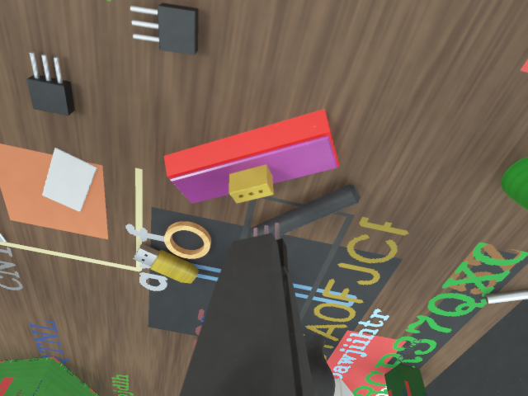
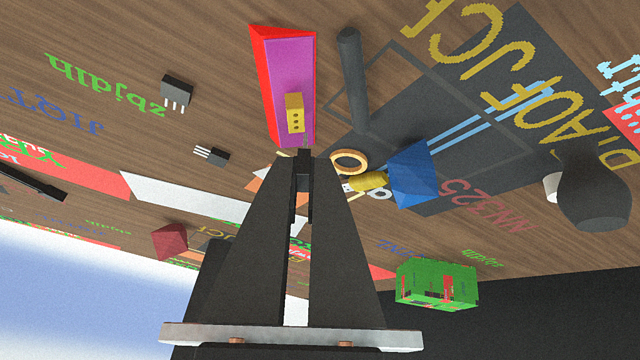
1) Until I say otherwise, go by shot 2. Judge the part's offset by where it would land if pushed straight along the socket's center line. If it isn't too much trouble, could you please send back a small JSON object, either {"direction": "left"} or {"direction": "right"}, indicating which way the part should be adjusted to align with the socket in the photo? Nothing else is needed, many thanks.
{"direction": "left"}
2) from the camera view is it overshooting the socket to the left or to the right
to the right
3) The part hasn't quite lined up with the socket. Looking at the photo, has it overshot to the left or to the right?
It has overshot to the right.
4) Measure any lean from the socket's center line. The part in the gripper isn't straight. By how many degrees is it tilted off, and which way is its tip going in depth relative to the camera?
2°, tip away from the camera
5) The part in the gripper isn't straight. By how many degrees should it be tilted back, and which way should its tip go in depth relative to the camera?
2°, tip toward the camera
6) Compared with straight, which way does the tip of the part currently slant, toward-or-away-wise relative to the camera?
Away from the camera
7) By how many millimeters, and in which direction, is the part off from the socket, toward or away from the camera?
6 mm toward the camera
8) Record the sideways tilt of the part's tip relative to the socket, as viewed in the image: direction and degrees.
Right, 10°
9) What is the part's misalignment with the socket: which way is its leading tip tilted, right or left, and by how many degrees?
Right, 10 degrees
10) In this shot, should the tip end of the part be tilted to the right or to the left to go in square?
It should be tilted to the left.
